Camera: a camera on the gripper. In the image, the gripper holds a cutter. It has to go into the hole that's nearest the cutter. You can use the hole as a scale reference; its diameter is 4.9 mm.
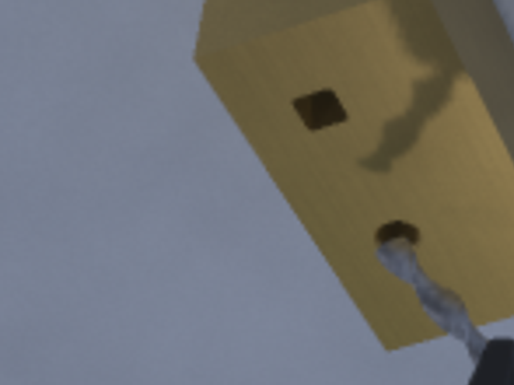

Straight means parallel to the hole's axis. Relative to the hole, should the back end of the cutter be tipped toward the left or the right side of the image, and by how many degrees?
Toward the left side, 33 degrees
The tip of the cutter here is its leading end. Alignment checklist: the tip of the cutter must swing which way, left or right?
right
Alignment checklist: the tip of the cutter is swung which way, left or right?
left
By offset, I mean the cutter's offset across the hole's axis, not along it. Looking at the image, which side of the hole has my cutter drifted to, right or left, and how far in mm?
Left, 1 mm
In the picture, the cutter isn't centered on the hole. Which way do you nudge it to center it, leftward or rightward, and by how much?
Rightward, 1 mm
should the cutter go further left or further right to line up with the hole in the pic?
further right
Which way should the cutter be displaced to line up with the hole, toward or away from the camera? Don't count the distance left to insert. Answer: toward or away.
away
